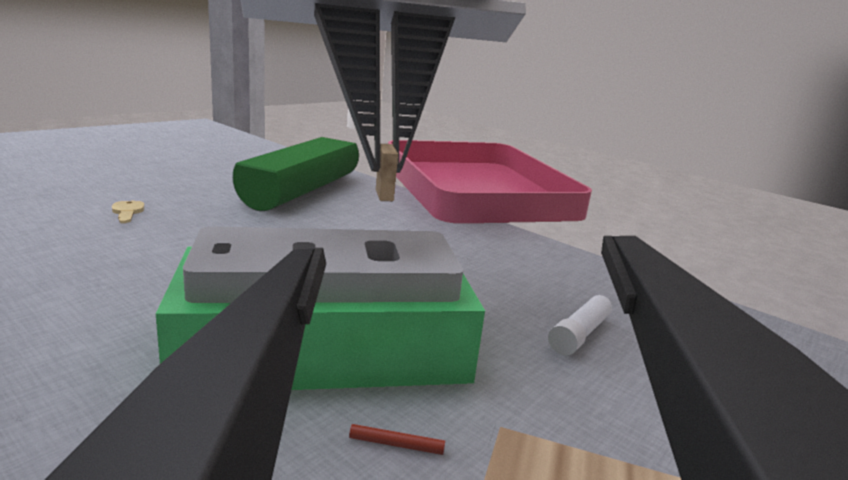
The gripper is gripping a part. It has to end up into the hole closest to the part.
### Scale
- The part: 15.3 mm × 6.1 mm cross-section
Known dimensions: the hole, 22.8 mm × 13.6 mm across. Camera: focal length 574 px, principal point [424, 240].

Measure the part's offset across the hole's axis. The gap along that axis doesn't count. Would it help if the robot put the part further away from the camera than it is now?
No

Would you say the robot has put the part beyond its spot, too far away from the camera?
Yes

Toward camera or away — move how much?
2 mm toward the camera.
